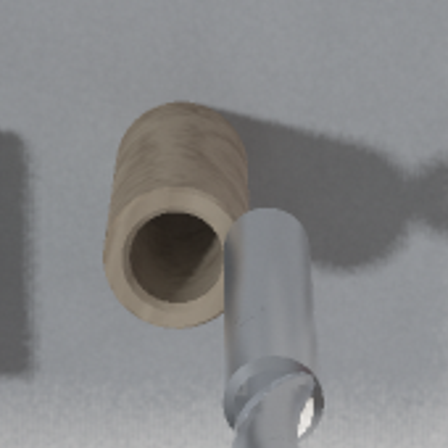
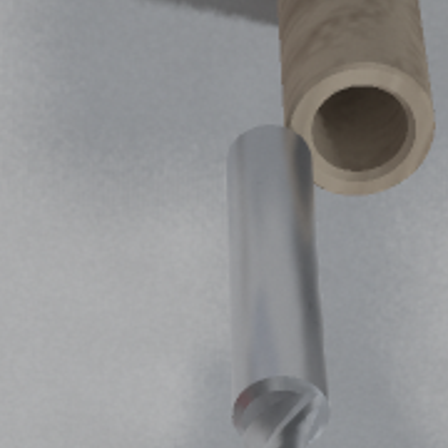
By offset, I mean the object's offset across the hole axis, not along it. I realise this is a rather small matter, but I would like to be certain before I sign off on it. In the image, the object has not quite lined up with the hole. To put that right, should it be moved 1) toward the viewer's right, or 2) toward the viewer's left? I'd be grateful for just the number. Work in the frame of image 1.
2
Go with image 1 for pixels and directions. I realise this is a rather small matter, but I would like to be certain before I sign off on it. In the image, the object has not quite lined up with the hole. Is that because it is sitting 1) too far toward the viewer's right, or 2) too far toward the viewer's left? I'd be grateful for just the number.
1
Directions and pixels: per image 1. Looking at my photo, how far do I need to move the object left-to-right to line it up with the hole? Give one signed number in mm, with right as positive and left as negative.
-8.5 mm
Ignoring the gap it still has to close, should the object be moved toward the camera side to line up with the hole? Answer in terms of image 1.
No
